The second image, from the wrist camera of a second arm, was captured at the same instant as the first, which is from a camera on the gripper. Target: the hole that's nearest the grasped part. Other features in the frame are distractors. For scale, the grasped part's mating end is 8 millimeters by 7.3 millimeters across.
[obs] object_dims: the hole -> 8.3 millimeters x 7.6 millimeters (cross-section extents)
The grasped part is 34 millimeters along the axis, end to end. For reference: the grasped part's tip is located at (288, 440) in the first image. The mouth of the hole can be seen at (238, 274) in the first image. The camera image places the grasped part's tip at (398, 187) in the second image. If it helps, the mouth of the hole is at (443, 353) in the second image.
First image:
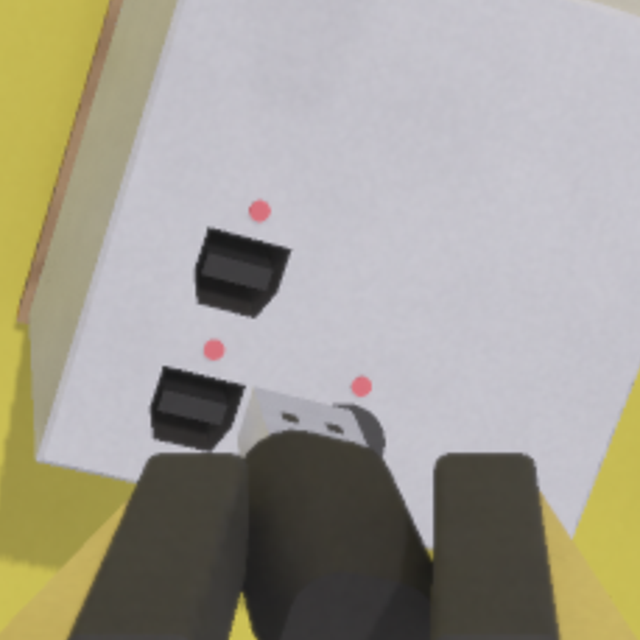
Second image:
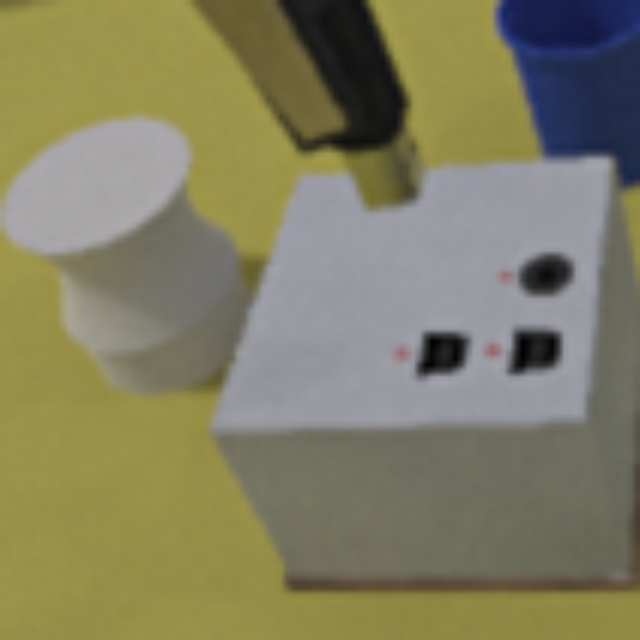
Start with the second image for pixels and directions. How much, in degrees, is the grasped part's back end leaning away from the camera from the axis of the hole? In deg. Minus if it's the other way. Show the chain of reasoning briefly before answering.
If it were straight, the grasped part would be seen about 49° from end-on
It's seen about 49° from end-on
Its back end leans 49 - 49 = 0°
Answer: 0
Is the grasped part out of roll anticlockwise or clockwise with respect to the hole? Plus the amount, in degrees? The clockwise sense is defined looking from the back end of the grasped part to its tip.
1° anticlockwise
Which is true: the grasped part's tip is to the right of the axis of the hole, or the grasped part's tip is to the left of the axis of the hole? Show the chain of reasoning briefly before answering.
Tip at (398, 187), hole at (443, 353)
Gap along the axis ≈ 34.4 mm
Pushed straight in, it lands at (454, 350)
Its miss has a component of 11.5 px to the right
Scale that way ≈ 6.66 px/mm
Offset = 11.5 / 6.66 = 1.7 mm
Answer: right
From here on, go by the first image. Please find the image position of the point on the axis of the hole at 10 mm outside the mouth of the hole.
(251, 311)
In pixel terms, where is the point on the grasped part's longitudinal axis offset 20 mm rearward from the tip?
(324, 545)
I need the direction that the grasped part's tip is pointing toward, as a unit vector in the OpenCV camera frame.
[-0.20, -0.29, 0.94]
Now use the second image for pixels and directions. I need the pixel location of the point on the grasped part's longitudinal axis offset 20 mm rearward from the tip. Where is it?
(350, 77)
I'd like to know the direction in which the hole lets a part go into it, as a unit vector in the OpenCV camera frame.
[0.18, 0.76, 0.63]
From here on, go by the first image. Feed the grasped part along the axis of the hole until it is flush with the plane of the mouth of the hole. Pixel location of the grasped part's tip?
(237, 292)
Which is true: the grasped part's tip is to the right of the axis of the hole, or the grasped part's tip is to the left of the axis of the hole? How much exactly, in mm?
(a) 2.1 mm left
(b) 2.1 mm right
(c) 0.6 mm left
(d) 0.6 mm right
c
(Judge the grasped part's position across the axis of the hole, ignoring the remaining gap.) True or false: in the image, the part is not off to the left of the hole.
False
